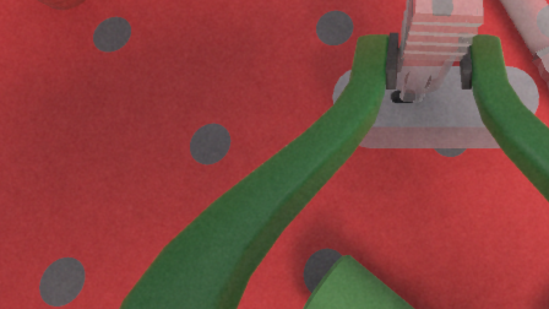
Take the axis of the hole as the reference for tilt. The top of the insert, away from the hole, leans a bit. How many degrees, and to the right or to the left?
7° to the right

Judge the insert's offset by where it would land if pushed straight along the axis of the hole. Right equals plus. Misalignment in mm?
2.2 mm

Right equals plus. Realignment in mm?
-2.2 mm

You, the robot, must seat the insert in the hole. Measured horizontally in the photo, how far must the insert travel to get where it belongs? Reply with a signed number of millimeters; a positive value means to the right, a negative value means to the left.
-2.2 mm
